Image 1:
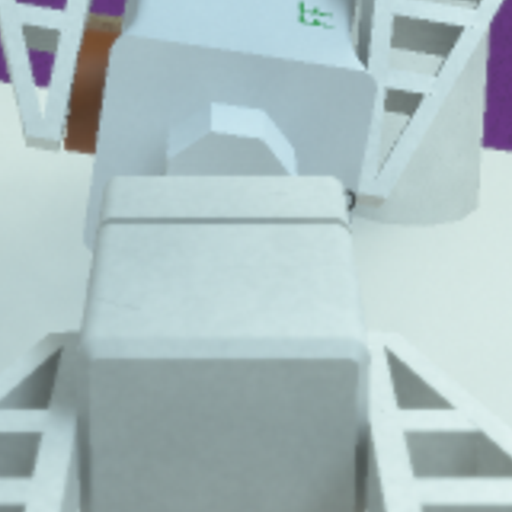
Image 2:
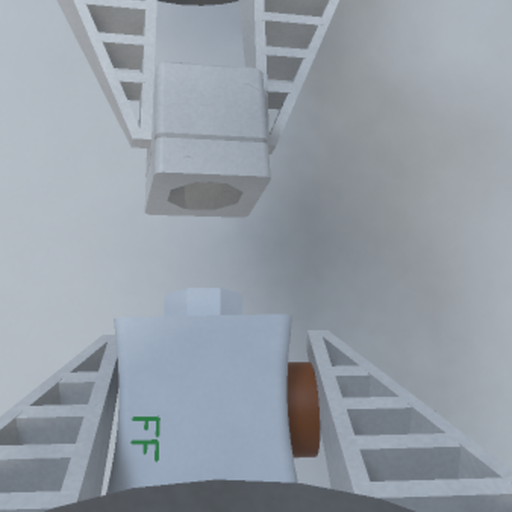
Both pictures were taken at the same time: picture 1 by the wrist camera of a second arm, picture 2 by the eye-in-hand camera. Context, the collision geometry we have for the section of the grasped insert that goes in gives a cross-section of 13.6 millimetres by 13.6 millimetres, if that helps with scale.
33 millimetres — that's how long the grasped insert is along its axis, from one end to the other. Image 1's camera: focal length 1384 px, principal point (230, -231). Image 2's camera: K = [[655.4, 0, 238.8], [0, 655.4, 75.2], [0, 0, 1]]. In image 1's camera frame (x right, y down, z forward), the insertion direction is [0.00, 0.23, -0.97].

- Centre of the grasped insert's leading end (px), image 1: (227, 191)
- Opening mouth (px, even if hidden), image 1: (223, 283)
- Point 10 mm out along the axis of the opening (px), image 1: (223, 222)
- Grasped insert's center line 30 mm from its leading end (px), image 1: (231, 69)
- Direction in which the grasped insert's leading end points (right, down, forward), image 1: [-0.01, 0.21, -0.98]
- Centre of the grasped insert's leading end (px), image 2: (203, 296)
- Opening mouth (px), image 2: (205, 196)
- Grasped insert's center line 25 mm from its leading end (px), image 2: (203, 458)
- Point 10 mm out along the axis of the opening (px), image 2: (206, 248)
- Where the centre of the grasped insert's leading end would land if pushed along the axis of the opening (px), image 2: (201, 199)
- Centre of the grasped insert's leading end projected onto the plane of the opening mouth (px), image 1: (227, 297)
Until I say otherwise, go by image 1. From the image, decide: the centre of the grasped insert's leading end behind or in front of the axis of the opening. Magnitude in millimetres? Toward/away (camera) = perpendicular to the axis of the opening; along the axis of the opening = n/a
Behind, 1.5 mm
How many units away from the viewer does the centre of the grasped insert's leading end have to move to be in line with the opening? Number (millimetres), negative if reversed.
-1.5
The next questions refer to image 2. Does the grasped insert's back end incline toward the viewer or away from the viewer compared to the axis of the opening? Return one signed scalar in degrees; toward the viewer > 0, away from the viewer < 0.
-0.6
